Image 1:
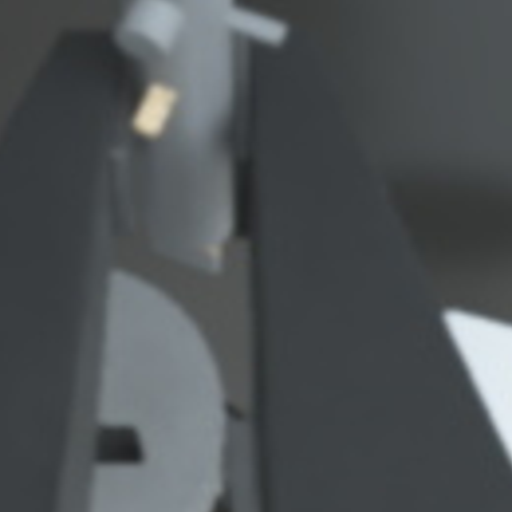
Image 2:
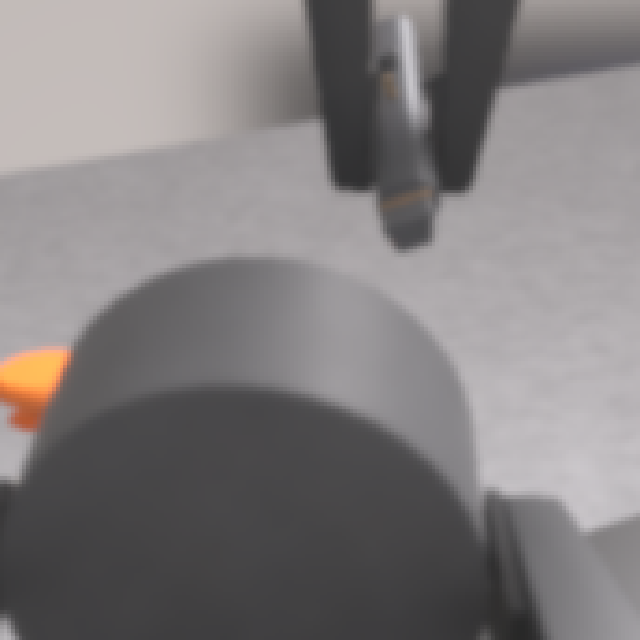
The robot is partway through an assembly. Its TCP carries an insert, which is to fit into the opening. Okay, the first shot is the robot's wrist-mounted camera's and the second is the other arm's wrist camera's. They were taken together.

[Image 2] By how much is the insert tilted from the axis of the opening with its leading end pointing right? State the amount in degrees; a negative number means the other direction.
1.7
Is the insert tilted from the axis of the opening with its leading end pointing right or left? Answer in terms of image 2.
right
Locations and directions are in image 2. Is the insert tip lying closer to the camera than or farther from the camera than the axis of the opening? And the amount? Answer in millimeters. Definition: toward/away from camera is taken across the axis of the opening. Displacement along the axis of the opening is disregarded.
farther, 5 mm
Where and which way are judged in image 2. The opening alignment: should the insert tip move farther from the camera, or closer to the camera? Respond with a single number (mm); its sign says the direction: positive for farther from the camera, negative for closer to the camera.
-5
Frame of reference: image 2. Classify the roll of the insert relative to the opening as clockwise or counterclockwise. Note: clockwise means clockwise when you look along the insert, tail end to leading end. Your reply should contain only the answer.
clockwise
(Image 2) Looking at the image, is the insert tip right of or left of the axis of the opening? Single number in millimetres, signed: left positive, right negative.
-8
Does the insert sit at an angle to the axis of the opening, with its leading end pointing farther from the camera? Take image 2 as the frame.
yes
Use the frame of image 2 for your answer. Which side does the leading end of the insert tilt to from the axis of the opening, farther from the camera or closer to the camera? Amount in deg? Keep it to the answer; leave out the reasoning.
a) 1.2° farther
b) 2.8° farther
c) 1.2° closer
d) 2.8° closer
b
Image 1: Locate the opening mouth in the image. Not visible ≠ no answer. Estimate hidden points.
(114, 444)
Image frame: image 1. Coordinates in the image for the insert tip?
(191, 243)
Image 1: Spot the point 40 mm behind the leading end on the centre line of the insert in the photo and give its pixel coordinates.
(179, 31)
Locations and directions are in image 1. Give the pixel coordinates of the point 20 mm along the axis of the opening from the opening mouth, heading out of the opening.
(108, 392)
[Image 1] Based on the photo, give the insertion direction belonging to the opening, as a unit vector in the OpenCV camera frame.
[-0.02, 0.54, 0.84]
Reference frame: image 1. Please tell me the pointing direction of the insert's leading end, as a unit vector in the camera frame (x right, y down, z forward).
[0.02, 0.50, 0.86]
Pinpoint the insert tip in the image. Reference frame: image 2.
(411, 235)
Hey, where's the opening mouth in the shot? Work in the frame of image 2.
(331, 417)
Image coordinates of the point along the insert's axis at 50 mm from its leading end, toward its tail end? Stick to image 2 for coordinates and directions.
(395, 80)
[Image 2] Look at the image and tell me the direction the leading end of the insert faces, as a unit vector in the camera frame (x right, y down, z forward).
[-0.03, 0.61, -0.79]
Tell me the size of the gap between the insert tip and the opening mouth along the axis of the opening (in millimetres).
50 mm
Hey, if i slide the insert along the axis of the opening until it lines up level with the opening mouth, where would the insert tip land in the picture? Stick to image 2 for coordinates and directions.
(422, 465)
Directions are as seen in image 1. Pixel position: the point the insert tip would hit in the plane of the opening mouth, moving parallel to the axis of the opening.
(186, 407)
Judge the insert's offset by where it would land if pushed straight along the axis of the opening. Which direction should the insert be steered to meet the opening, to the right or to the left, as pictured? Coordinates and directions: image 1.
It should be steered to the left.
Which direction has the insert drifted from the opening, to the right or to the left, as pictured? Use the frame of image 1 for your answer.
It has drifted to the right.
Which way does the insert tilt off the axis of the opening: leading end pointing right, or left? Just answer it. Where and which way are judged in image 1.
right
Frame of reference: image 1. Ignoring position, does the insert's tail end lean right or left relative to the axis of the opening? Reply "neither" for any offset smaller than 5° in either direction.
neither
